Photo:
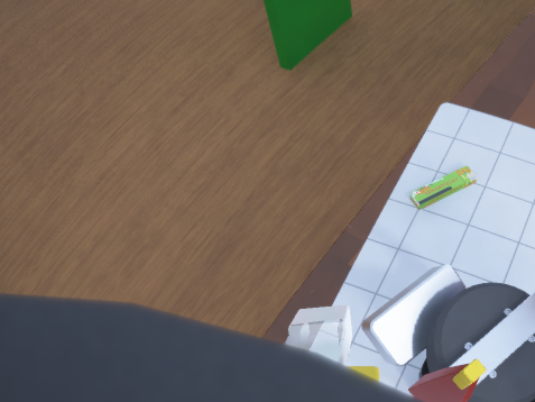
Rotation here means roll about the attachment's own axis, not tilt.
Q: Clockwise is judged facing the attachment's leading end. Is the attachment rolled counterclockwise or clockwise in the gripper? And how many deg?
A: clockwise, 6°
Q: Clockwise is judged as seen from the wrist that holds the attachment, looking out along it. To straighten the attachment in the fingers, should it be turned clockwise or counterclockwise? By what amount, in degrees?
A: clockwise, 6°
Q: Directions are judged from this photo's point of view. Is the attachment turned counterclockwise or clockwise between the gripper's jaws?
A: counterclockwise
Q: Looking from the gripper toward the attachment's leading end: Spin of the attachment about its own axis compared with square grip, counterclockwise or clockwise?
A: counterclockwise
